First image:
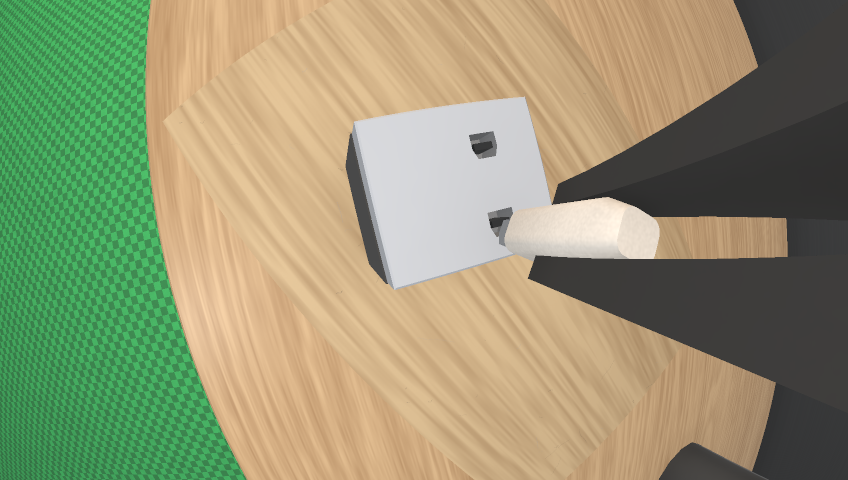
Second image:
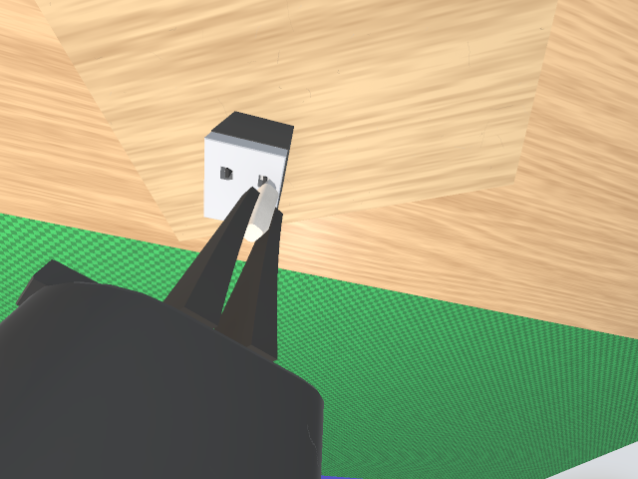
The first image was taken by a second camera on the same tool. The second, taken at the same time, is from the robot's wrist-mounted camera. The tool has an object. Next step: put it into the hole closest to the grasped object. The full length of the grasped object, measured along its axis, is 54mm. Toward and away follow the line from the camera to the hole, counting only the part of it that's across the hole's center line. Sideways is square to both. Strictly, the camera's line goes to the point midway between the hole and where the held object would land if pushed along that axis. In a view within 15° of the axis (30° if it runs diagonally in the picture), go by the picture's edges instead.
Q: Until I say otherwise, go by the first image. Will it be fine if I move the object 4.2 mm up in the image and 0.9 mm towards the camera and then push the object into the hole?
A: Not yet. Swing the object's back end 2 degrees away from the camera, pivoting on its tip. Roll it 35 degrees counterclockwise, as seen from its back end. Then make that move, and push it straight in.
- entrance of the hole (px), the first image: [502, 222]
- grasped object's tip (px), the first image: [510, 235]
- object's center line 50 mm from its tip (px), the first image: [624, 236]
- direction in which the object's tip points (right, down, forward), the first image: [-0.20, -0.01, 0.98]
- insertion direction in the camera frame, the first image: [-0.24, -0.03, 0.97]
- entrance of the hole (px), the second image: [264, 182]
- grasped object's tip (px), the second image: [269, 186]
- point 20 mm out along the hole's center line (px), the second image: [259, 195]
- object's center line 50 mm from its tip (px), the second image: [253, 228]
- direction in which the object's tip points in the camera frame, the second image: [0.03, -0.59, 0.80]
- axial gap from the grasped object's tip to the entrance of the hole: 3.9 mm
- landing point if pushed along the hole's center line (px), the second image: [270, 183]
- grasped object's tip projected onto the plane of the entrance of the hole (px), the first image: [504, 235]

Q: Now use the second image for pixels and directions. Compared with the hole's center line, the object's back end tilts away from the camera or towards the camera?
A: away
